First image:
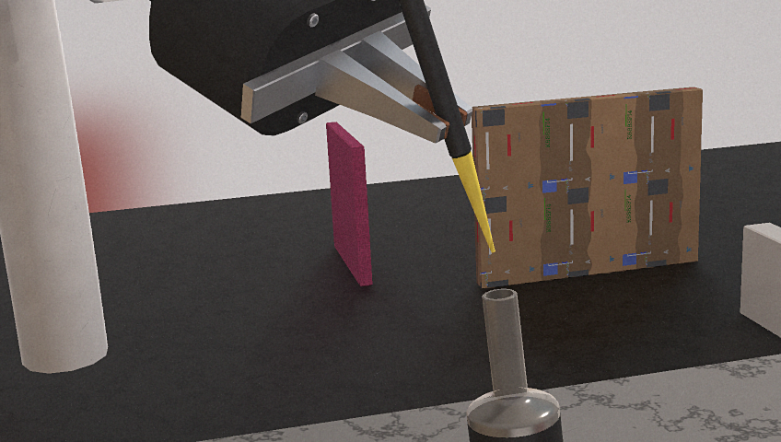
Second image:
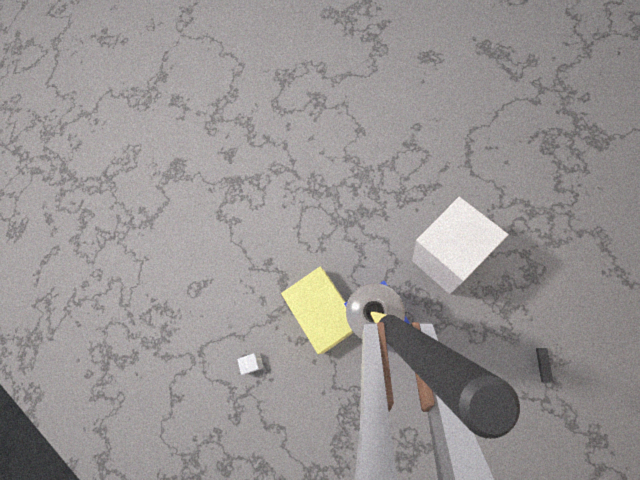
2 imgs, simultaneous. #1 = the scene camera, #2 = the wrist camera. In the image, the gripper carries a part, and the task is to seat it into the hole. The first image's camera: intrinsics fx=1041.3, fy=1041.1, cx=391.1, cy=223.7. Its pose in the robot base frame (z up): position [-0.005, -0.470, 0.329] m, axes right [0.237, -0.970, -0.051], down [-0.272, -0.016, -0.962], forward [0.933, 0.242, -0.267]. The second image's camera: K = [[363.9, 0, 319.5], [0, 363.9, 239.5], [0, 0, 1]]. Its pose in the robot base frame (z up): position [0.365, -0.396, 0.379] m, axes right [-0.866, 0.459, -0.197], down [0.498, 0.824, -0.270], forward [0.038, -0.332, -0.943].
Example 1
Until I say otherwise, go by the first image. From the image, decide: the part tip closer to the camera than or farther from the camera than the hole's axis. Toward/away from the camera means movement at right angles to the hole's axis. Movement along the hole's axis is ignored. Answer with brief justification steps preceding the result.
Tip at (493, 251), hole at (499, 294)
Gap along the axis ≈ 16.7 mm
Pushed straight in, it lands at (498, 293)
Its miss has a component of 0.7 px farther from the camera
Scale that way ≈ 0.85 px/mm
Offset = 0.7 / 0.85 = 0.8 mm
=> Farther
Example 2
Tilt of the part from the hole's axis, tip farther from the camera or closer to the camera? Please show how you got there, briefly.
If it were straight, the part would be seen about 74° from end-on
It's seen about 71° from end-on
Its tail end leans 74 - 71 = 3° closer to the camera, so its tip points farther from the camera
=> Farther
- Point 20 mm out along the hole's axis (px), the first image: (493, 244)
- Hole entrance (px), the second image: (373, 311)
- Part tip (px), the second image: (372, 313)
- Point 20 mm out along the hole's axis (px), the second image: (373, 311)
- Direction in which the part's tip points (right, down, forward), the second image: [0.00, 0.09, 1.00]
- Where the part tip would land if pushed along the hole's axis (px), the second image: (373, 313)
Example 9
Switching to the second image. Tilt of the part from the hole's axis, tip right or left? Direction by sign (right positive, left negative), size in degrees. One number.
-9
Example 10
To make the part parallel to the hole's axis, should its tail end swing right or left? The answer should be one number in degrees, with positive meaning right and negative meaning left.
-9
